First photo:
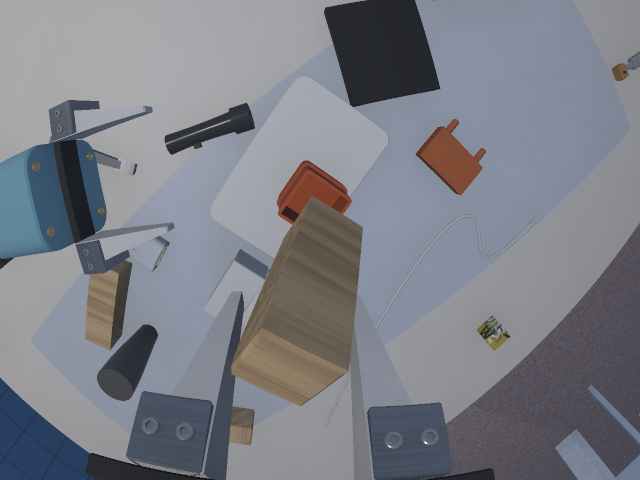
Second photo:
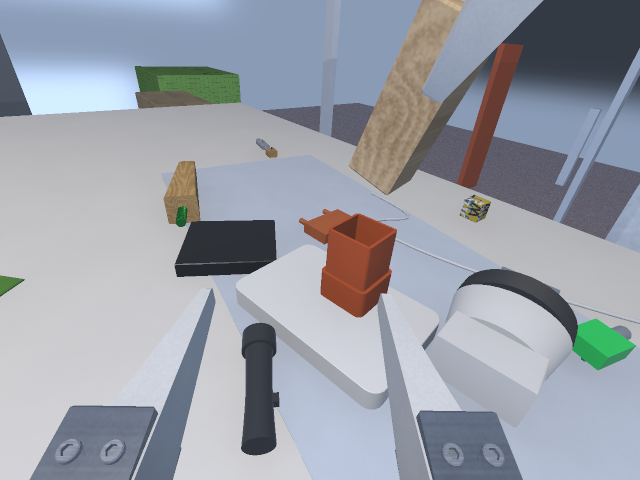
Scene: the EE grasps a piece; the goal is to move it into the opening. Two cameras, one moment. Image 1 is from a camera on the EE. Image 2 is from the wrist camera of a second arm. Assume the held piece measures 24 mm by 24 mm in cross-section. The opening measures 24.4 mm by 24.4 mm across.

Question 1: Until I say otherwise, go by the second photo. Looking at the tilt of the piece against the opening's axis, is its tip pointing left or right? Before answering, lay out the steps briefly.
Tip at x=379, y=174
30 mm back along its center line: x=409, y=119
If it were straight, that would be at x=390, y=110
The difference has a component of 20.2 px right
At about 2.32 px/mm, that's 20.2 / 2.32 = 8.7 mm
Its tail end leans asin(8.7 / 30) = 17° that way, so its tip points left
Answer: Left

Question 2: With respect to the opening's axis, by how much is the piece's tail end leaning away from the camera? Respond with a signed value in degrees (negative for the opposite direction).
-11

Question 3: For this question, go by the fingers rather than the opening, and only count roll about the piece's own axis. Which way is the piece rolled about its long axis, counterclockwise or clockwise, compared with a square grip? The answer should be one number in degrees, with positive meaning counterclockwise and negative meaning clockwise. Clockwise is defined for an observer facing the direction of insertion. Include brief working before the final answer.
Across its tip, its midline runs from x=362, y=162 to x=396, y=187
Square in the fingers, that would run from x=359, y=166 to x=399, y=183
So it's rolled about 28° clockwise
Answer: -28

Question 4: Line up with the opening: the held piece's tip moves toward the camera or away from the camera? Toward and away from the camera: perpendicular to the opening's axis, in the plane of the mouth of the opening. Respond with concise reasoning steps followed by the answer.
Tip at x=379, y=174, opening at x=363, y=229
Gap along the axis ≈ 30.8 mm
Pushed straight in, it lands at x=370, y=228
Its miss has a component of 1.7 px away from the camera
Scale that way ≈ 0.9 px/mm
Offset = 1.7 / 0.9 = 1.9 mm
Answer: Toward
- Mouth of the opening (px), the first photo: x=314, y=207
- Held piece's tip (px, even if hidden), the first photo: x=322, y=231
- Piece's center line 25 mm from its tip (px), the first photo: x=312, y=267
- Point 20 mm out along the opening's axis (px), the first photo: x=317, y=215
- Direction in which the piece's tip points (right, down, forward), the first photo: [0.15, -0.54, 0.83]
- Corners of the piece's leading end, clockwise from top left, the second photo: x=350, y=168, x=374, y=157, x=406, y=181, x=385, y=194
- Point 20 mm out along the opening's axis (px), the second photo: x=368, y=195
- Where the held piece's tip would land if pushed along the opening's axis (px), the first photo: x=318, y=214

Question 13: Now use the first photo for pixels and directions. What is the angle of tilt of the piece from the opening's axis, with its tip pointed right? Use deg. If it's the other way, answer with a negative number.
12

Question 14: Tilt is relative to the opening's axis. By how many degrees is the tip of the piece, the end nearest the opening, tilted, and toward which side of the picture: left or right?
12° to the right
